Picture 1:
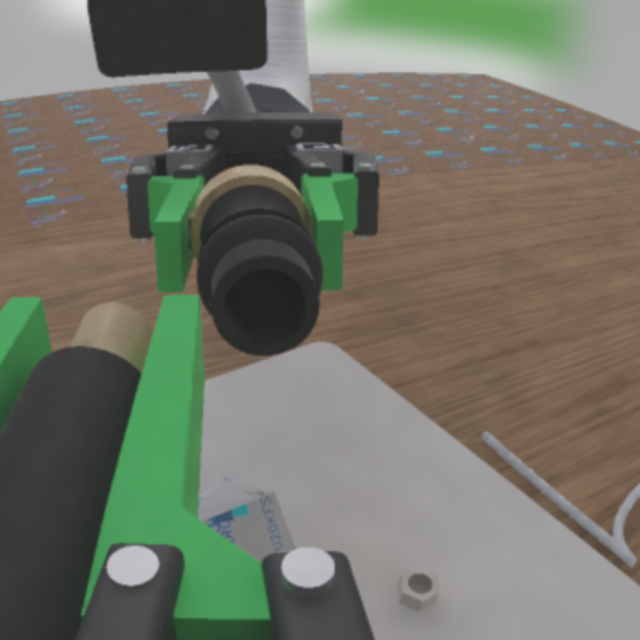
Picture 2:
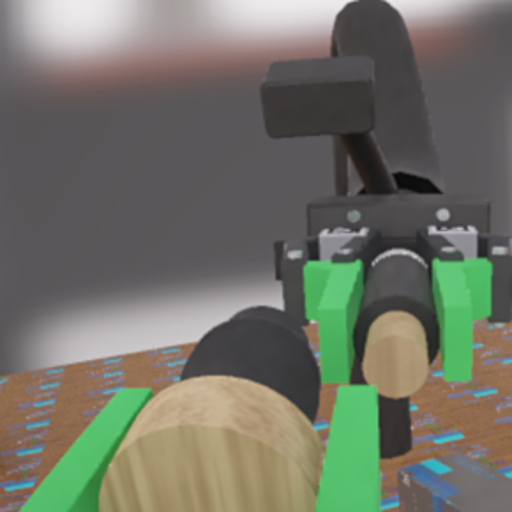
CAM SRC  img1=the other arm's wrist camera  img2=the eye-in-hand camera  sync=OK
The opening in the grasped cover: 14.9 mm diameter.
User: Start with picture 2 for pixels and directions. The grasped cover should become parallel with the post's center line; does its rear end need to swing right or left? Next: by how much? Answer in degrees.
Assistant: left, 5.1°
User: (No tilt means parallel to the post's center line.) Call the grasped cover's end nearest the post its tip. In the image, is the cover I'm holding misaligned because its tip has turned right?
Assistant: No
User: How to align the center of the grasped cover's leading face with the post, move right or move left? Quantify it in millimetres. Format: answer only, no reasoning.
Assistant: right, 27 mm
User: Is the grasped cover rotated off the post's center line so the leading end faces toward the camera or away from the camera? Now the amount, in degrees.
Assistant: toward, 3.5°
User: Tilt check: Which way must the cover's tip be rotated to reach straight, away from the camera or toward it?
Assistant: The tip must be rotated 3.5° away from the camera.
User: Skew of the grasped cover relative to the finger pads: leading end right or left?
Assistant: left
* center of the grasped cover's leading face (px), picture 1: (265, 308)
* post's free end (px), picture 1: (116, 335)
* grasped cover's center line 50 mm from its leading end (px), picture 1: (251, 232)
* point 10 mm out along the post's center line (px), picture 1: (126, 310)
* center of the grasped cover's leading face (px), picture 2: (263, 349)
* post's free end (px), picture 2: (395, 367)
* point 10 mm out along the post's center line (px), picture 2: (395, 383)
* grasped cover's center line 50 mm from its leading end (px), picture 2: (222, 481)
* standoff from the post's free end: 1 mm
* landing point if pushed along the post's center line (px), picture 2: (264, 347)
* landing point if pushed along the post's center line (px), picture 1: (266, 311)
